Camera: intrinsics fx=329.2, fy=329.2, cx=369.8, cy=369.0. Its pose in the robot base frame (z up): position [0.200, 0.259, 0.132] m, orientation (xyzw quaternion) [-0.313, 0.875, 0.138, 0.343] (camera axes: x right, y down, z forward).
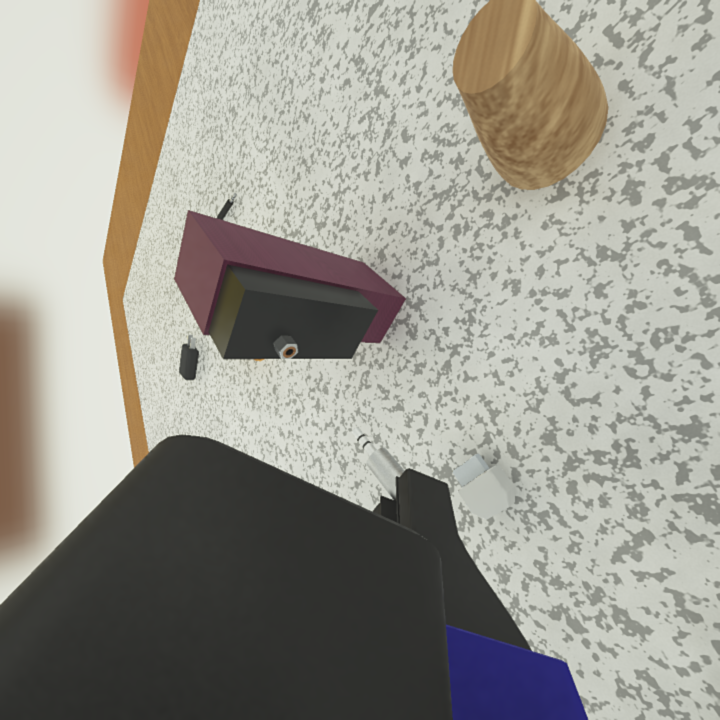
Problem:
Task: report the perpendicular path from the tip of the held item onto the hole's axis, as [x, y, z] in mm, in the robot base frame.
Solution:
[0.0, 1.6, 2.4]
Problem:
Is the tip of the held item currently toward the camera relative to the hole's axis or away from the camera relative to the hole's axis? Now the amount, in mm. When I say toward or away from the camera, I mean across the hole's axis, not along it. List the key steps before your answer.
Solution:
Tip at [354, 430], hole at [289, 352]
Gap along the axis ≈ 49.3 mm
Pushed straight in, it lands at [295, 349]
Its miss has a component of 1.0 px away from the camera
Scale that way ≈ 1.51 px/mm
Offset = 1.0 / 1.51 = 0.7 mm
=> Away, 0.7 mm
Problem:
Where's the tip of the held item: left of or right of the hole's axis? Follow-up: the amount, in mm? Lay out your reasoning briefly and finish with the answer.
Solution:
Tip at [354, 430], hole at [289, 352]
Gap along the axis ≈ 49.3 mm
Pushed straight in, it lands at [295, 349]
Its miss has a component of 6.2 px right
Scale that way ≈ 2.26 px/mm
Offset = 6.2 / 2.26 = 2.7 mm
=> Right, 2.7 mm
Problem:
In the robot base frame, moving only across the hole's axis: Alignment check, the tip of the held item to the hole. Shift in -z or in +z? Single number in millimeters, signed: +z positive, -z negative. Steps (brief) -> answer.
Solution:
Move right ≈ -2.8 mm, along [0.00, -0.74, -0.68]
Move away from the camera ≈ -0.7 mm, along [0.00, 0.68, -0.74]
z: -2.8 × -0.68 + -0.7 × -0.74 = 2.4 mm
=> 2.4
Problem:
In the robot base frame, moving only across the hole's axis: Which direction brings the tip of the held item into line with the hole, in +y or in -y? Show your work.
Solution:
Move right ≈ -2.8 mm, along [0.00, -0.74, -0.68]
Move away from the camera ≈ -0.7 mm, along [0.00, 0.68, -0.74]
y: -2.8 × -0.74 + -0.7 × 0.68 = 1.6 mm
=> +y
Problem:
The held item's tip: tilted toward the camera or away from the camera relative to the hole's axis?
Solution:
Away
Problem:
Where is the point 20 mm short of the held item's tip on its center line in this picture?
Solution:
[386, 469]
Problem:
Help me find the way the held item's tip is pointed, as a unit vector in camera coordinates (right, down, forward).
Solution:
[-0.57, -0.56, 0.61]
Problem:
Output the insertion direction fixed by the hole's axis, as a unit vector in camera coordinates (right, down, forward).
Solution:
[-0.57, -0.64, 0.51]
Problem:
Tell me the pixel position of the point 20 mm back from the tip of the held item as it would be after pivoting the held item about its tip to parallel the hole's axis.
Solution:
[386, 473]
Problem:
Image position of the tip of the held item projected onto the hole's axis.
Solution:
[348, 434]
